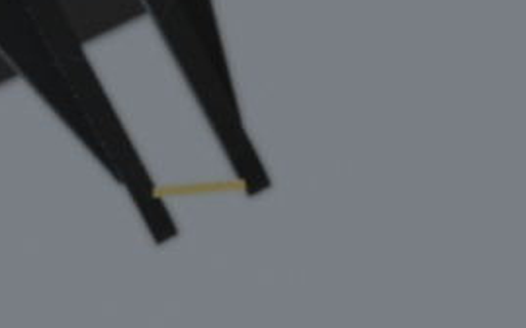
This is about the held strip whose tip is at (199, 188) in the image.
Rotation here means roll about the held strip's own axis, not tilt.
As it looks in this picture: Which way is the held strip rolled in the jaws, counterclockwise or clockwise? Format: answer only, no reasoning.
clockwise
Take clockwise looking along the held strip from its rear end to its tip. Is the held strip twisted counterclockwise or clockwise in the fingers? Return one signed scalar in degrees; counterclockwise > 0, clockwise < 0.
22
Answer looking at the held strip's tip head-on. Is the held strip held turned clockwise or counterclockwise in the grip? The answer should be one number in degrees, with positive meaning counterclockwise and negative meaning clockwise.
-22
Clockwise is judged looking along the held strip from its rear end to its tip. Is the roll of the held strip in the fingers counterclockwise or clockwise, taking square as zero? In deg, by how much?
counterclockwise, 22°
